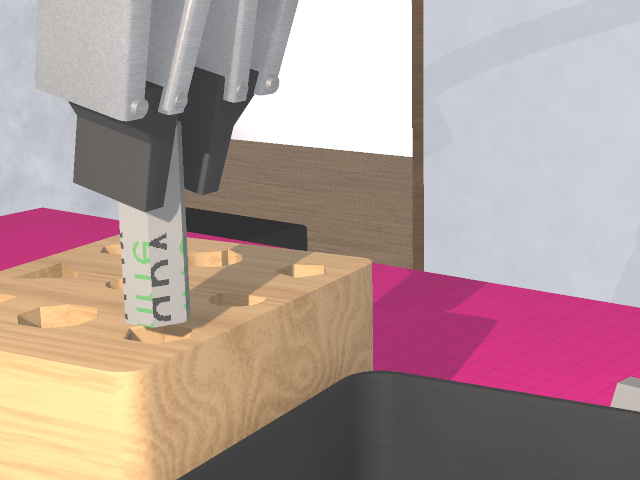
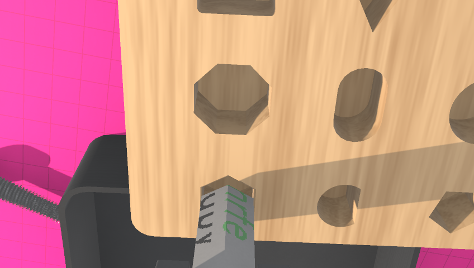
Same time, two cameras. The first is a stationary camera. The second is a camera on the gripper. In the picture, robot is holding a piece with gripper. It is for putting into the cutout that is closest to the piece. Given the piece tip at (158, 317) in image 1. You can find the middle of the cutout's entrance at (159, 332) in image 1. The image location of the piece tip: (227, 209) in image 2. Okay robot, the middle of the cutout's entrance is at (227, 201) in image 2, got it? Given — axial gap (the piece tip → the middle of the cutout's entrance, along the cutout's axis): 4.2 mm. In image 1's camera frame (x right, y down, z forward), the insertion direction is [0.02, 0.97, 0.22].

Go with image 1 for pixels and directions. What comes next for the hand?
It's lined up and straight, so guide it straight in.
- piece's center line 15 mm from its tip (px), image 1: (155, 262)
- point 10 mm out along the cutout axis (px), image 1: (157, 295)
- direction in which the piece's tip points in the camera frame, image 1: [0.02, 0.97, 0.23]
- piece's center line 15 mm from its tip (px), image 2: (225, 240)
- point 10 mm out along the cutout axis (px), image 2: (226, 220)
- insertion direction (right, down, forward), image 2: [0.01, -0.47, 0.88]
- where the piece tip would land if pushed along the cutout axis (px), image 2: (227, 201)
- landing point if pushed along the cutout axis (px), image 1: (159, 332)
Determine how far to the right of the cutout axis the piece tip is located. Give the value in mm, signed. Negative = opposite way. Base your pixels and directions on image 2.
-0.1
